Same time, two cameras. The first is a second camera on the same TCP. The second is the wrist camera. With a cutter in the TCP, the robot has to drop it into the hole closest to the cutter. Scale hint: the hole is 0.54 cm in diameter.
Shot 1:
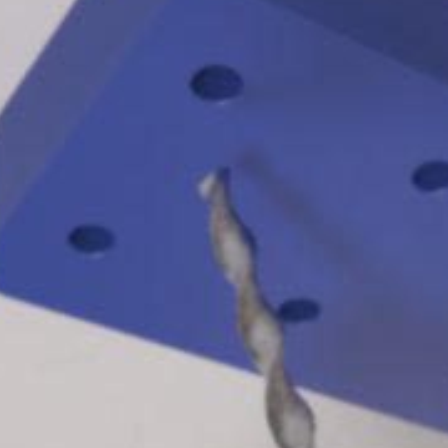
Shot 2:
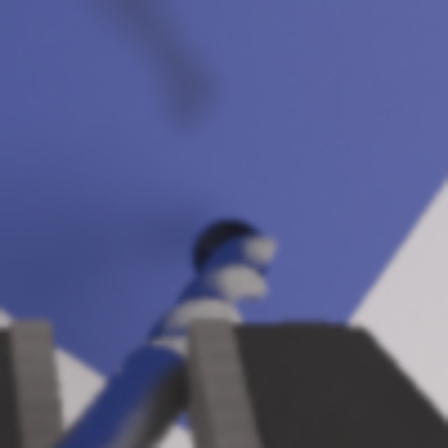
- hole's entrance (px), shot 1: (216, 85)
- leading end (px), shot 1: (214, 180)
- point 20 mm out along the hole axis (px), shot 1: (224, 230)
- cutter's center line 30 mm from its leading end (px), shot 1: (289, 413)
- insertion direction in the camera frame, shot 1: [-0.10, -0.84, 0.53]
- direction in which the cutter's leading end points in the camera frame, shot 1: [-0.29, -0.81, 0.50]
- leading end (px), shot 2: (249, 260)
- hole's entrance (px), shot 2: (229, 256)
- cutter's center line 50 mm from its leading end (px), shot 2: (113, 439)
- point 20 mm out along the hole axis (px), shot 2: (245, 311)
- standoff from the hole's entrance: 11.7 mm
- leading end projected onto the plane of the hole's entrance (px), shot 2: (240, 230)
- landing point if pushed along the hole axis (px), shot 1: (210, 97)
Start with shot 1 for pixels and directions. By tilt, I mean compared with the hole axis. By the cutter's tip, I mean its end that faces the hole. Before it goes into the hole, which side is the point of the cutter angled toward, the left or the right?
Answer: It's angled toward the left.
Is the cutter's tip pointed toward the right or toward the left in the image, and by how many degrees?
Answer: Toward the left, 11.3°
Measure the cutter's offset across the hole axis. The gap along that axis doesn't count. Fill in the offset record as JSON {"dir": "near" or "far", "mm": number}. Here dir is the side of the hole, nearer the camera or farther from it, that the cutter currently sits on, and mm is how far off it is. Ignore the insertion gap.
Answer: {"dir": "far", "mm": 1.9}
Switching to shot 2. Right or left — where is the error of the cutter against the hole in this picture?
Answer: Right
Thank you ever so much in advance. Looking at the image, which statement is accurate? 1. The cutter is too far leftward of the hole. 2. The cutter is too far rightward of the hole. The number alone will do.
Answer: 2
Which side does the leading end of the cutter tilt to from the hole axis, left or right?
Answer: right
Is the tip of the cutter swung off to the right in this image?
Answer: Yes.
